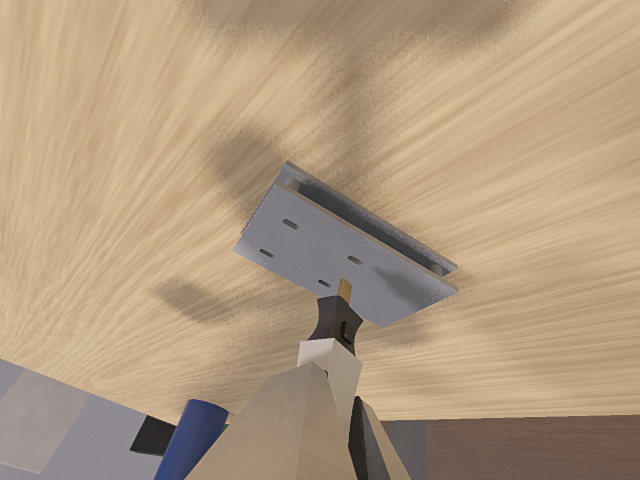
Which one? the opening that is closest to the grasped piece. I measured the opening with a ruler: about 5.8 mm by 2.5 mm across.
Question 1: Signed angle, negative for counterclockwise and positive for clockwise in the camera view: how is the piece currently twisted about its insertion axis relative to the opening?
25°
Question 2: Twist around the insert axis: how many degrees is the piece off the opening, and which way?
25°, clockwise
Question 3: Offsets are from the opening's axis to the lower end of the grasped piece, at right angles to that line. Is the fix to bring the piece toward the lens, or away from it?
Away from the lens, 2 mm.
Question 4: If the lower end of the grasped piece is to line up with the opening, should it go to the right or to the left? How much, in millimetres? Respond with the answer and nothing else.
1 mm right
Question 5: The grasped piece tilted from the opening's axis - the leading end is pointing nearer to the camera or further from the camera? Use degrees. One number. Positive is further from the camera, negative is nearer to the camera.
0
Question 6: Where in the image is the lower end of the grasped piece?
(346, 282)
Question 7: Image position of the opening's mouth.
(355, 260)
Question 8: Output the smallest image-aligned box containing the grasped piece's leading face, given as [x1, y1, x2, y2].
[339, 277, 353, 288]
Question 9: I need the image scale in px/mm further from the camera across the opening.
1.8
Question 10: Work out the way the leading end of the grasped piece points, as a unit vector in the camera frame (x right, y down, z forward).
[0.22, -0.74, 0.64]
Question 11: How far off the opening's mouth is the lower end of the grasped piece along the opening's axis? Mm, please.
11 mm
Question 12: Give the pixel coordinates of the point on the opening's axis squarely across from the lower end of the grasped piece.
(349, 287)
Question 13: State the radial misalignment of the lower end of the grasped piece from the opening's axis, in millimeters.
3
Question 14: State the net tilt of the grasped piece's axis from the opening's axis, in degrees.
0
